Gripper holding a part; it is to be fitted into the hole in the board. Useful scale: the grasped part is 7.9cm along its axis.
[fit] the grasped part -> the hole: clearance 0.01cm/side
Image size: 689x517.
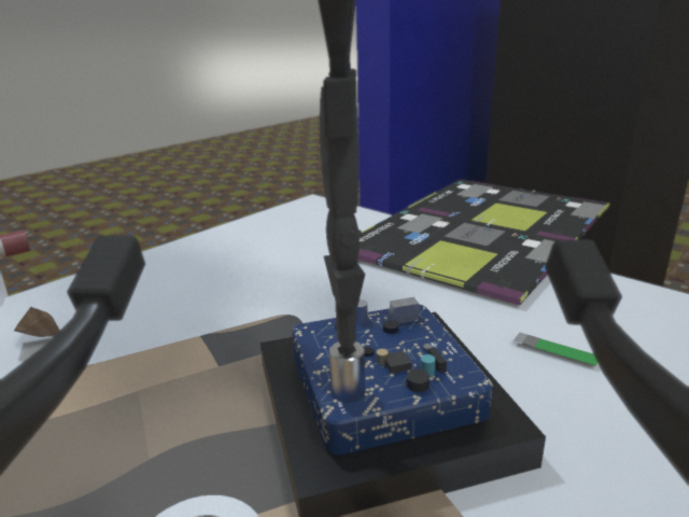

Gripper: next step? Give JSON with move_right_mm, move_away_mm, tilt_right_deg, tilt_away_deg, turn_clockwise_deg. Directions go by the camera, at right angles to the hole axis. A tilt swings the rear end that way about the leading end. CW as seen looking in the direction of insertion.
{"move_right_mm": 0.0, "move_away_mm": 0.0, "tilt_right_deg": 0, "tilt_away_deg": 0, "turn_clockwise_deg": 0}
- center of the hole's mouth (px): [346, 349]
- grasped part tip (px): [346, 344]
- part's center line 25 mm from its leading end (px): [343, 274]
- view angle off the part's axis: 57°
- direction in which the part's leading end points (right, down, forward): [0.03, 0.91, 0.41]
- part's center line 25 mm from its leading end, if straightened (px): [344, 274]
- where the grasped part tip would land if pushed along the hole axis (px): [346, 349]
